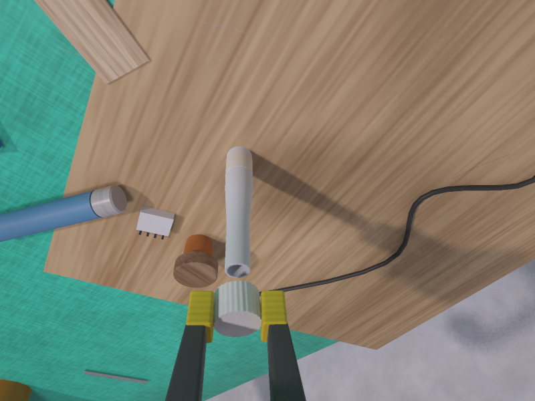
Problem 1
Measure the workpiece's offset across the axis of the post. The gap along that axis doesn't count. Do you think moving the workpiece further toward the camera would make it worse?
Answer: Yes

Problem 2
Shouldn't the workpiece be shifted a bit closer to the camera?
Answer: No

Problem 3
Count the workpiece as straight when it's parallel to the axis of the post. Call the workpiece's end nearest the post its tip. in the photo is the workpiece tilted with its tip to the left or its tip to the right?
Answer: left

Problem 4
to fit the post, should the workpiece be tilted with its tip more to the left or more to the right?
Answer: right

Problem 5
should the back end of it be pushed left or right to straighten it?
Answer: left

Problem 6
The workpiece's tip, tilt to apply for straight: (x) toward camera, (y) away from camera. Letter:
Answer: x

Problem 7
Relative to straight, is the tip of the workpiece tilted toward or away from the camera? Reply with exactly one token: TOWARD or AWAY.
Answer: AWAY

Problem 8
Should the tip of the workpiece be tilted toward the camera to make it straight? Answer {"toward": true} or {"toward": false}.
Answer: {"toward": true}
